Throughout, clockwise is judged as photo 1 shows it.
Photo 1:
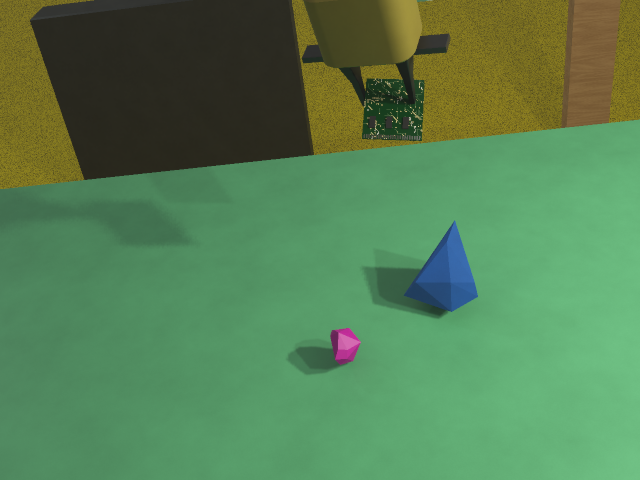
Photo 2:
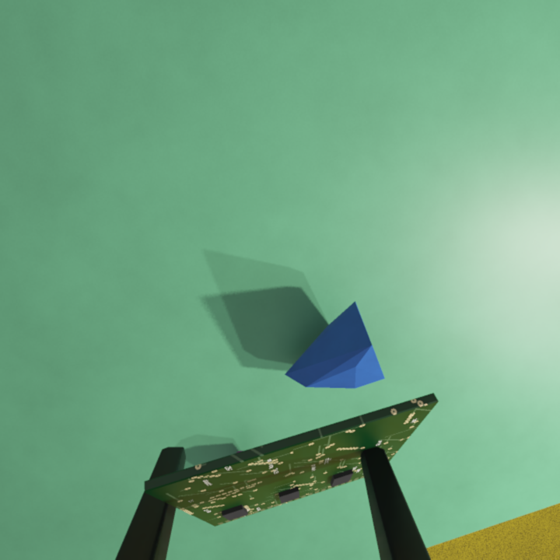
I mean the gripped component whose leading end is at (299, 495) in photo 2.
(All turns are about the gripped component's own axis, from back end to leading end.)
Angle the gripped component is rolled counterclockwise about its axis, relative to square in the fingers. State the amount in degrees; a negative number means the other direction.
-15.2
